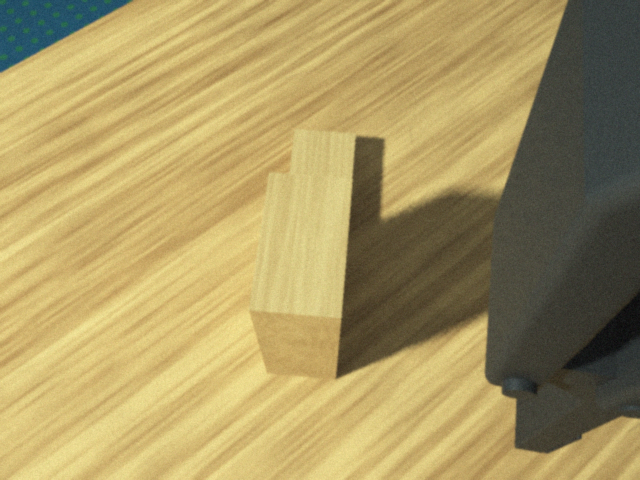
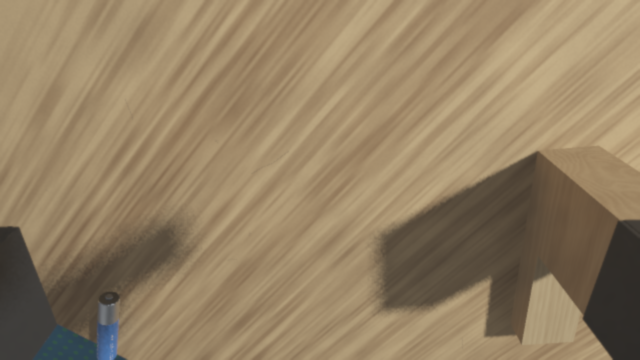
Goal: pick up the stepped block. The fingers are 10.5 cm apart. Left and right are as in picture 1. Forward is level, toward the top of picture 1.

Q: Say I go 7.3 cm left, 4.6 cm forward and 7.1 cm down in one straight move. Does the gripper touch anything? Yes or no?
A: Yes
